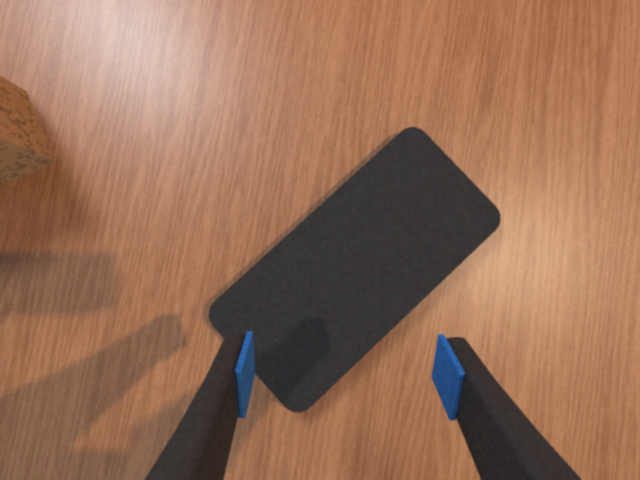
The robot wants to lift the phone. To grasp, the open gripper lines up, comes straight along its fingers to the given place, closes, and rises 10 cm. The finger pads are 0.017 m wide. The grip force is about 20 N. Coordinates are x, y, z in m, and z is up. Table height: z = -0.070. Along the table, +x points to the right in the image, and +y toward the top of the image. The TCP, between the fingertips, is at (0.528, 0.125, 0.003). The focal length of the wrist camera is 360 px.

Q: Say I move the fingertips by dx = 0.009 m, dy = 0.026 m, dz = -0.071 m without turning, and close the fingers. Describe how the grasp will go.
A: A finger hits the phone on the way in.

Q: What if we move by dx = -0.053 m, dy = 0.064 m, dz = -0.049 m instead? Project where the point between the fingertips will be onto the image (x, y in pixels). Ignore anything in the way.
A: (221, 189)

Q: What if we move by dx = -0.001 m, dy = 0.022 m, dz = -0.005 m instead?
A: (338, 284)

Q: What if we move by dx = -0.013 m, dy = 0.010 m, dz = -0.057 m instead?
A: (307, 303)
